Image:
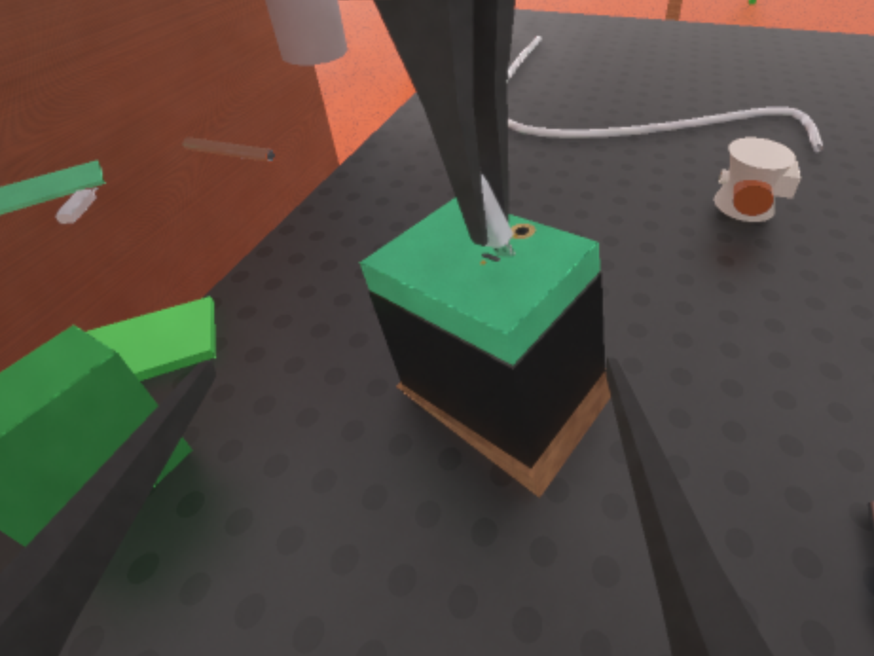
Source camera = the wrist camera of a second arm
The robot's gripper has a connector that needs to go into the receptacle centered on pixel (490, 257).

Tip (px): [505, 254]
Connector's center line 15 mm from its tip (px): [488, 222]
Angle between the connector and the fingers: 15°
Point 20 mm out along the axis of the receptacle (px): [482, 211]
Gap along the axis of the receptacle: 4.1 mm
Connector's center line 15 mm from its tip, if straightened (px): [500, 219]
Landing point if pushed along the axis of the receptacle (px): [507, 263]
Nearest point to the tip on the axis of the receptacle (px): [489, 248]
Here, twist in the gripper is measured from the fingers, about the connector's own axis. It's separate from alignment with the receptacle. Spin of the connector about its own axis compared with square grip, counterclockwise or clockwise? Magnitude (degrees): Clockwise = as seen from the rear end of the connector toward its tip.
Unclear from this view: probably between 12° clockwise and 21° counterclockwise. A closer look or another angle would help.
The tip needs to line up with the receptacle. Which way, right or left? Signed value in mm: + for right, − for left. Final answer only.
-5.5
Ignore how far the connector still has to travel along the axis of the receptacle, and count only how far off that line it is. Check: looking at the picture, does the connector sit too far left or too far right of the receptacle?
Too far right
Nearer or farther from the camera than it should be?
nearer
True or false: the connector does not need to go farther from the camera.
False
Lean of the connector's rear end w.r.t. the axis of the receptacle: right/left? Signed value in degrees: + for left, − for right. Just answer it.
+15
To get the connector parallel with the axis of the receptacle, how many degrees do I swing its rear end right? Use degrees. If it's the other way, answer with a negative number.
+15
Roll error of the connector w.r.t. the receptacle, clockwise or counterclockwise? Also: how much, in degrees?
Can't tell exactly from this view: somewhere between 2° clockwise and 31° counterclockwise. A closer look or another angle would help.
